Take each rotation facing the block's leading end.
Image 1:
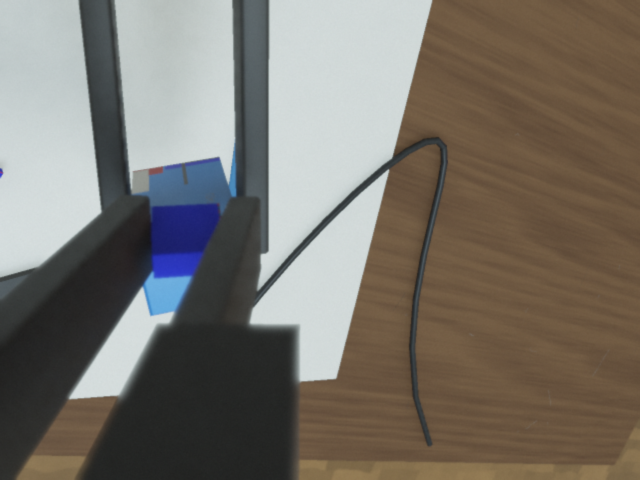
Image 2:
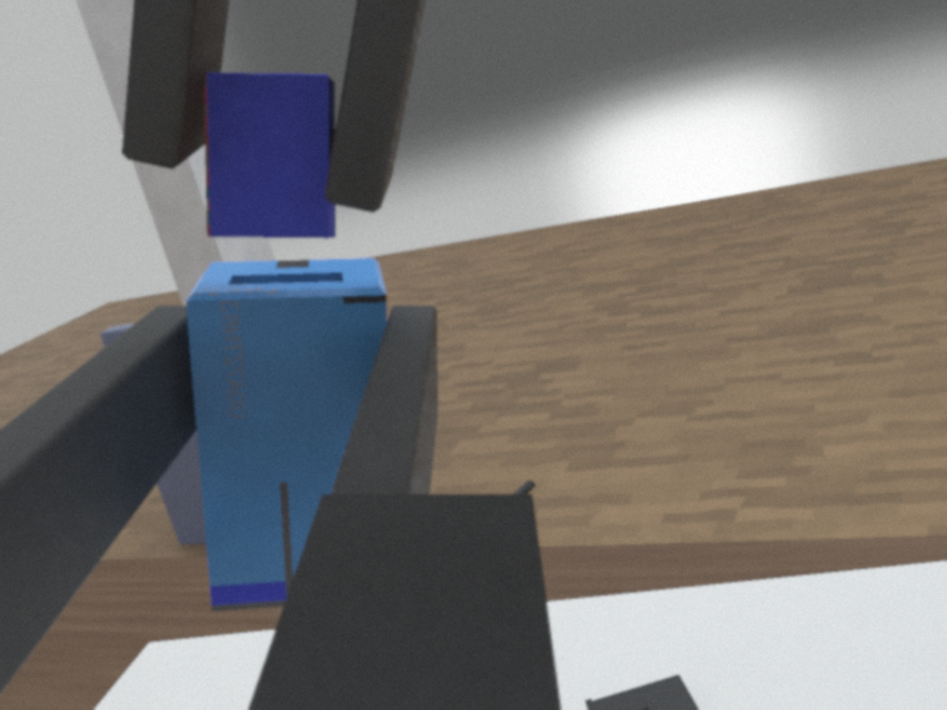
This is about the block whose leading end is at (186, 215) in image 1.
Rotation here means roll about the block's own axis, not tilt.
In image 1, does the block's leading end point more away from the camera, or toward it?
away

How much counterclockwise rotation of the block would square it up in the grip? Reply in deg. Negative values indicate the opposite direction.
-3
